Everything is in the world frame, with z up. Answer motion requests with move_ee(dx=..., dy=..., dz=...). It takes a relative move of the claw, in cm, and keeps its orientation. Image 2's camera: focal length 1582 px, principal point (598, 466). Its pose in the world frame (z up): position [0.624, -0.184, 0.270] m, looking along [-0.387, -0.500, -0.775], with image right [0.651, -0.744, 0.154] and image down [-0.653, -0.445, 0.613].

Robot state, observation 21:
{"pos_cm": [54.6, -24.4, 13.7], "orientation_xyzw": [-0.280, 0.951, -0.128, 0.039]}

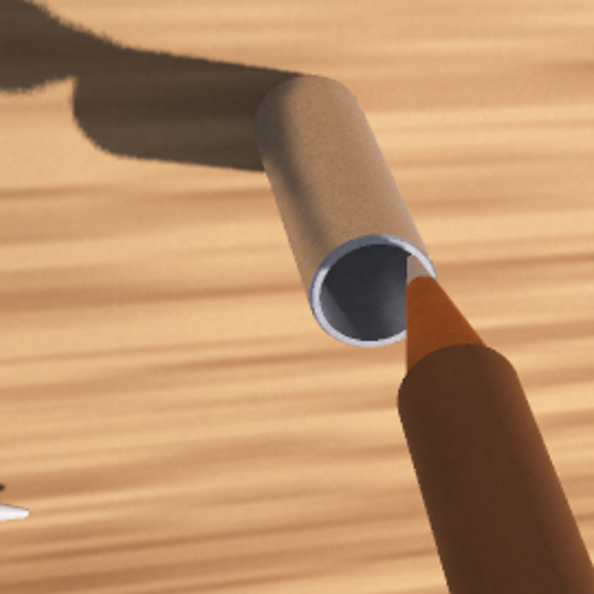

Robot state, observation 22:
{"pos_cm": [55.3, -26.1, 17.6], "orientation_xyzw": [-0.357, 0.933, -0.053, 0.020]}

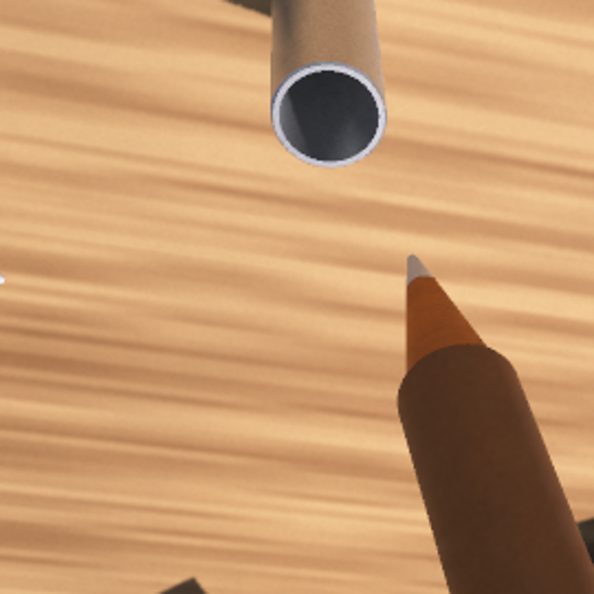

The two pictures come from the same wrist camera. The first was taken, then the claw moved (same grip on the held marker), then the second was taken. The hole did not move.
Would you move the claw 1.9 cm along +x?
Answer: move_ee(dx=1.9, dy=0.0, dz=0.0)

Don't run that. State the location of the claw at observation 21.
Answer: [54.6, -24.4, 13.7]
